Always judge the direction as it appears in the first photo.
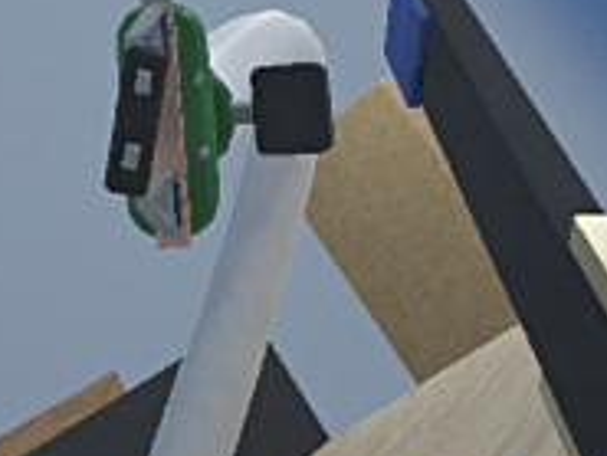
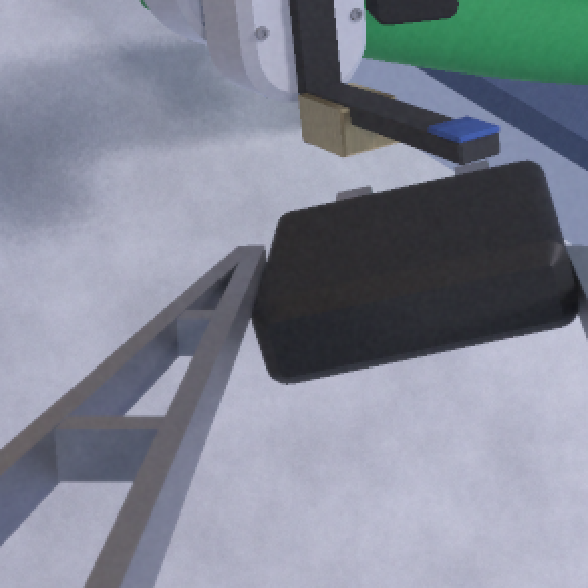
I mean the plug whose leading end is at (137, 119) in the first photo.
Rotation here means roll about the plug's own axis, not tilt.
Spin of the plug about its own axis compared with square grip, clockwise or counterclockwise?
Clockwise
